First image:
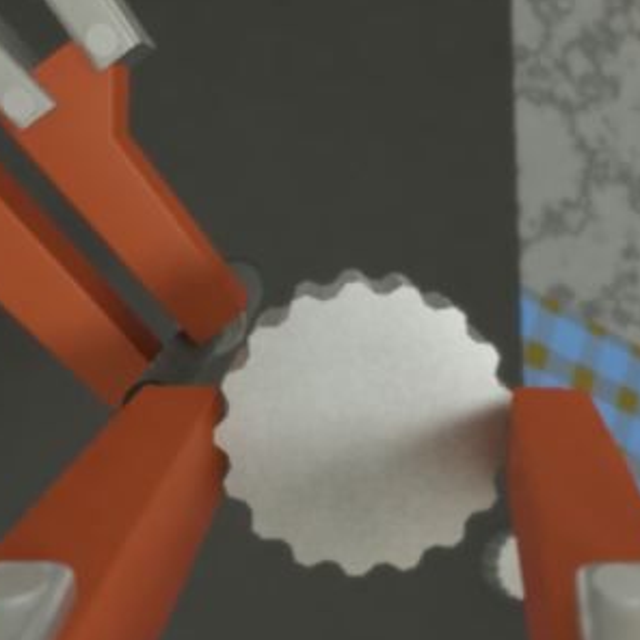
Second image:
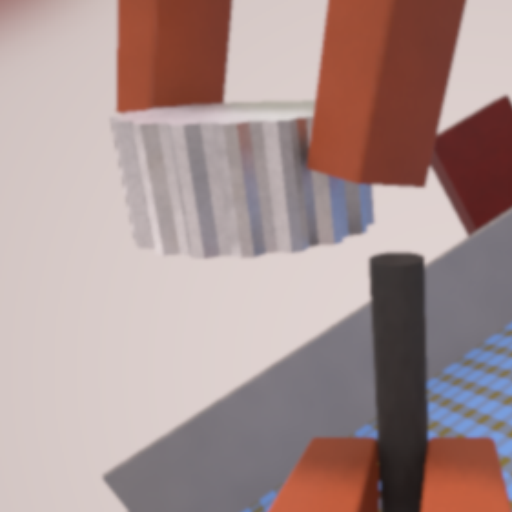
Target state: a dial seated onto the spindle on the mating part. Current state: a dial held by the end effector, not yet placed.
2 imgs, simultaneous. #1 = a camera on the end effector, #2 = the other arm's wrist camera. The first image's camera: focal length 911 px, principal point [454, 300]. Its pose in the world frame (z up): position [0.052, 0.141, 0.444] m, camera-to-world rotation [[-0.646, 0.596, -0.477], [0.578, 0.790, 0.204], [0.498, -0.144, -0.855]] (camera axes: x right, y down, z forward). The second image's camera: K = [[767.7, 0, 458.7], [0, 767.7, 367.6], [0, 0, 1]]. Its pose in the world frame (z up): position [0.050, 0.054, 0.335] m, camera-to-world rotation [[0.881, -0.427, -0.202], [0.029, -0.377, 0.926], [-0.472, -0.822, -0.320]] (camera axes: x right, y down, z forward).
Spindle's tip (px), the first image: [150, 407]
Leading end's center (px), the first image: [362, 399]
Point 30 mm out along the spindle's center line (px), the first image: [94, 486]
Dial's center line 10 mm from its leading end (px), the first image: [366, 417]
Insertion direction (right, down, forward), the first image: [-0.14, -0.15, 0.98]
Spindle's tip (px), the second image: [396, 258]
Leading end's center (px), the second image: [257, 227]
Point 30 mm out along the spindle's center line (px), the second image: [387, 8]
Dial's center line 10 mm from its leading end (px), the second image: [248, 160]
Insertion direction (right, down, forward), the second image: [0.00, 0.93, 0.38]
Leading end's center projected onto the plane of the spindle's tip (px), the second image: [258, 232]
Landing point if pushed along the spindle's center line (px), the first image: [362, 397]
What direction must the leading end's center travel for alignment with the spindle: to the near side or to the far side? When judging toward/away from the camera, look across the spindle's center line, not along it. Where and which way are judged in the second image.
Near side
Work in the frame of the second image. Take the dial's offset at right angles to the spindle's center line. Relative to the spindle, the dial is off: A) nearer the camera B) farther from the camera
B
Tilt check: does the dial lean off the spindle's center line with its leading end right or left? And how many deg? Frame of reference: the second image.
Right, 1 degree
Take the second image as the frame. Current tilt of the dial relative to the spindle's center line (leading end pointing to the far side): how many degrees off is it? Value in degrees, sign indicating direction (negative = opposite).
1
